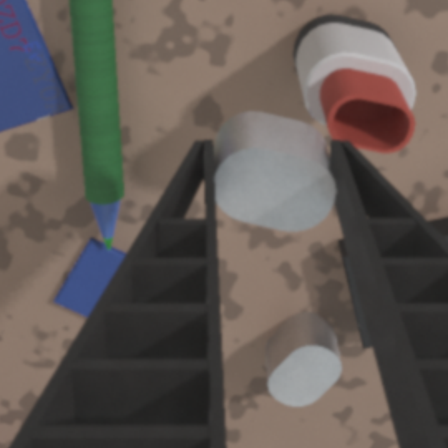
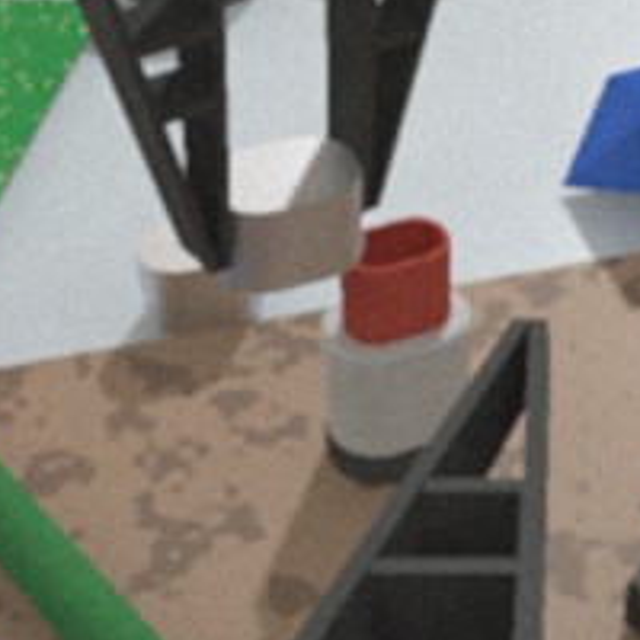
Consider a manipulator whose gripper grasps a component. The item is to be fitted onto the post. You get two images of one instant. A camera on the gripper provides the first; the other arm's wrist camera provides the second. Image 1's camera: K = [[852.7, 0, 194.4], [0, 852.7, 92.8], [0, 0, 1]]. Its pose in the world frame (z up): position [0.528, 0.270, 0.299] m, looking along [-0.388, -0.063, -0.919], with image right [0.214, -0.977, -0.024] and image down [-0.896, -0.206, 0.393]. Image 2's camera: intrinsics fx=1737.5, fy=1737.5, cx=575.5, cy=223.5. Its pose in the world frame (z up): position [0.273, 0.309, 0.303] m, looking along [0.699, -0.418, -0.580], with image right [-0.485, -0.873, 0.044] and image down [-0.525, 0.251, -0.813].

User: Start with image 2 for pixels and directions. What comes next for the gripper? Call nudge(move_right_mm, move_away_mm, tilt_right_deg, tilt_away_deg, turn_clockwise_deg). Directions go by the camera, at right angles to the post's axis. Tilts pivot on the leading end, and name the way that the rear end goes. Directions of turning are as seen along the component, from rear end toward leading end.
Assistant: nudge(15.4, 12.6, -1, 2, -2)

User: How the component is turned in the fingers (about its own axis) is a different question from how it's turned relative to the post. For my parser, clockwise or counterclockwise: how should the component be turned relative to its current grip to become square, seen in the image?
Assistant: counterclockwise

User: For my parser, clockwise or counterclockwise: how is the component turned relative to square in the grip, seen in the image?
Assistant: clockwise
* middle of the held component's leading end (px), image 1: [270, 150]
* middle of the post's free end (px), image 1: [371, 124]
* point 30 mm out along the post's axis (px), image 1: [402, 204]
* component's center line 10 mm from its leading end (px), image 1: [273, 178]
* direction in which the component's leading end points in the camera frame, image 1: [0.03, -0.42, 0.91]
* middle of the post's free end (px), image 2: [395, 243]
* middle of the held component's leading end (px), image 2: [287, 255]
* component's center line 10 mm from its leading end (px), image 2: [284, 197]
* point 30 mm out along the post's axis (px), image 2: [391, 69]
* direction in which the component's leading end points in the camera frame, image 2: [-0.06, 0.79, 0.61]
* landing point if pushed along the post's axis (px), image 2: [290, 299]
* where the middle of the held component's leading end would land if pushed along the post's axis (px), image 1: [268, 132]
